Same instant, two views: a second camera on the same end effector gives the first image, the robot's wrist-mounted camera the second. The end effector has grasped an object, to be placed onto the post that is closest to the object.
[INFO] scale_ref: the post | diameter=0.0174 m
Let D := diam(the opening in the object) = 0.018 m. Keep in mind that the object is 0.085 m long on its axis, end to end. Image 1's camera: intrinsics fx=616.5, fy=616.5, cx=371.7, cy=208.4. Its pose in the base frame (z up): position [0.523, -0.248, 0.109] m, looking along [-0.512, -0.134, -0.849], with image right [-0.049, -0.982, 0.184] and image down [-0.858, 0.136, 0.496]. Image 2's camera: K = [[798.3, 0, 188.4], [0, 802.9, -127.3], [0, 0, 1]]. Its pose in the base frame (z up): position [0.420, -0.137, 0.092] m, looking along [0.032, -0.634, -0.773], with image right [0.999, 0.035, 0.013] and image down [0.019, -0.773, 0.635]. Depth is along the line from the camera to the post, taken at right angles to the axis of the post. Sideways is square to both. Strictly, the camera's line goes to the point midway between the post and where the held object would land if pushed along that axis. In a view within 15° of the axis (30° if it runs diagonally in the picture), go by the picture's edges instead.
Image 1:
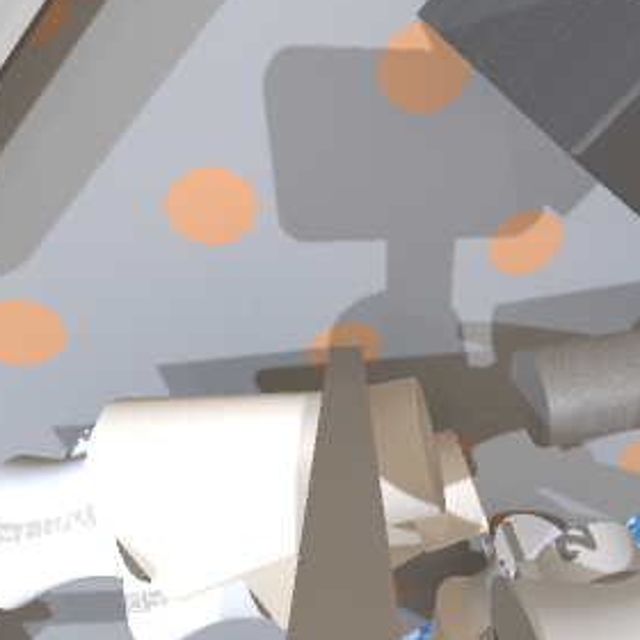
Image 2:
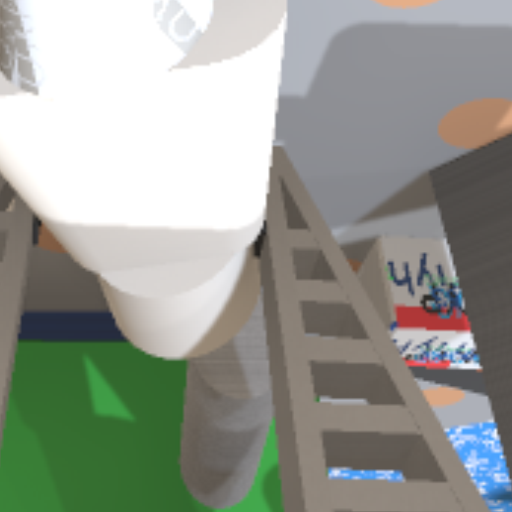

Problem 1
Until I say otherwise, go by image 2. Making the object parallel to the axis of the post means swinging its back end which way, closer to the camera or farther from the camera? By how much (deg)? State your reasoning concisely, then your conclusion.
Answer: Leading end at (185, 279)
50 mm back along its center line: (114, 50)
If it were straight, that would be at (198, 91)
The difference has a component of 35.3 px farther from the camera
At about 6.73 px/mm, that's 35.3 / 6.73 = 5.2 mm
Its back end leans asin(5.2 / 50) = 6° that way, so its leading end points closer to the camera
=> Closer, 6°
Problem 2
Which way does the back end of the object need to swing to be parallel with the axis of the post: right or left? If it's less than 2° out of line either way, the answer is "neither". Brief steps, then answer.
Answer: Leading end at (185, 279)
50 mm back along its center line: (114, 50)
If it were straight, that would be at (198, 91)
The difference has a component of 93.0 px left
At about 7.99 px/mm, that's 93.0 / 7.99 = 11.6 mm
Its back end leans asin(11.6 / 50) = 13° that way, so its leading end points right
=> Right
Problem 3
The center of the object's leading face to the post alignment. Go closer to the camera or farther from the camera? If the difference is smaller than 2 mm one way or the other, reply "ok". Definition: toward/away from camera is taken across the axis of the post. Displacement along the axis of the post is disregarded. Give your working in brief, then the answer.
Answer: Image 2: leading end at (185, 279), post at (240, 341)
Image 1: leading end at (430, 442), post at (529, 397)
Let g be the gap along the axis, d the offset away from image 2's camera, and s the offset to the right in image 2
s ≈ -10.3 mm
In image 2 it looks 6.1 mm out along the axis: 0.36 g + 0.93 d + 0.08 s = 6.1
In image 1 it looks 19.9 mm out along the axis: 0.95 g + 0.16 d - 0.28 s = 19.9
Solving: g = 17.8 mm, d = 0.5 mm
=> ok
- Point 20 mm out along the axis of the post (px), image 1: (422, 417)
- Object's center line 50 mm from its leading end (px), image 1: (182, 494)
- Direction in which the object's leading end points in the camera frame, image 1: [0.97, -0.24, -0.10]
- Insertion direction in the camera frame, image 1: [0.98, -0.14, 0.13]
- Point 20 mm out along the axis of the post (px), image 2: (250, 289)
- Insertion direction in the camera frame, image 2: [-0.03, 0.77, 0.63]
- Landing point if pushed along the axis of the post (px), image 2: (182, 326)
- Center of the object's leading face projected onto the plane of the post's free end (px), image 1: (520, 424)
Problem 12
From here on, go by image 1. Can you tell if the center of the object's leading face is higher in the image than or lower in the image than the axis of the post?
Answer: Lower
